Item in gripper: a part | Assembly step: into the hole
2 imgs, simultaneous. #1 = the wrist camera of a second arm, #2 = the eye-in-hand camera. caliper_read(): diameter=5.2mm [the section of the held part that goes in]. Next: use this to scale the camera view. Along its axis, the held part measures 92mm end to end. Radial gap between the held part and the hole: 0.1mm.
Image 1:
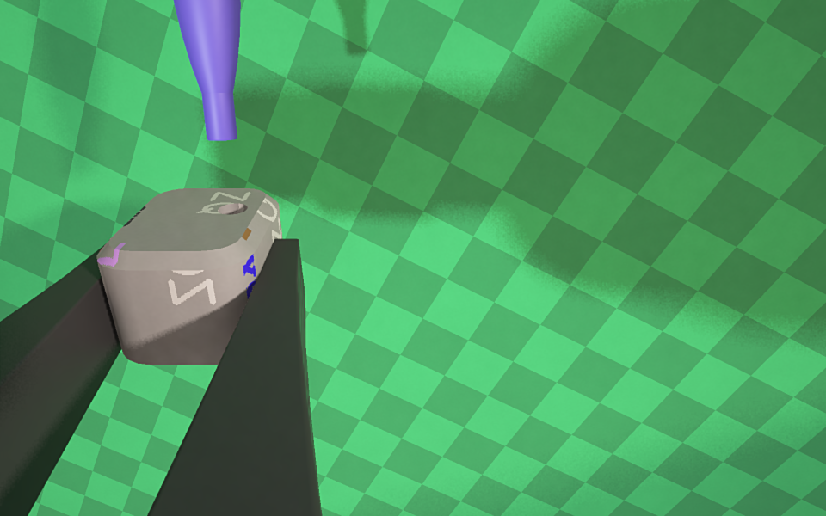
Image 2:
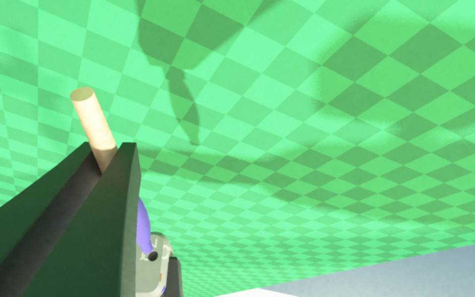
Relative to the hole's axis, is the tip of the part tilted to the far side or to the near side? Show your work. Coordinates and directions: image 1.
If it were straight, the part would be seen about 75° from end-on
It's seen about 85° from end-on
Its rear end leans 85 - 75 = 10° to the far side, so its tip points to the near side
=> near side

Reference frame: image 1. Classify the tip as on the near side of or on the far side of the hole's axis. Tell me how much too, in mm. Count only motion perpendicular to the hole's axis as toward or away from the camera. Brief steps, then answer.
Image 1: tip at (222, 139), hole at (232, 208)
Image 2: tip at (147, 248), hole at (152, 255)
Let g be the gap along the axis, d the offset away from image 1's camera, and s the offset to the right in image 1
s ≈ 0.0 mm
In image 1 it looks 12.2 mm out along the axis: 0.93 g + 0.37 d = 12.2
In image 2 it looks 4.1 mm out along the axis: 0.31 g + 0.86 d - 0.4 s = 4.1
Solving: g = 13.1 mm, d = 0.0 mm
=> 0.0 mm

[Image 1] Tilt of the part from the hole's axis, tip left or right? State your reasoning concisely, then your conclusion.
Tip at (222, 139)
10 mm back along its center line: (216, 79)
If it were straight, that would be at (213, 80)
The difference has a component of 2.7 px right
At about 6.19 px/mm, that's 2.7 / 6.19 = 0.4 mm
Its rear end leans asin(0.4 / 10) = 2° that way, so its tip points left
=> left
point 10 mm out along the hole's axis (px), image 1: (224, 156)
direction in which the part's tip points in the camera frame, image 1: [0.02, 0.96, 0.29]
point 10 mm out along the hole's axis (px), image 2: (148, 250)
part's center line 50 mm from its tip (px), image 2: (120, 186)
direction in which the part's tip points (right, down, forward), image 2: [-0.01, 0.67, 0.74]
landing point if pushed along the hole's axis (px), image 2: (152, 255)
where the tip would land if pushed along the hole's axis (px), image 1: (232, 208)
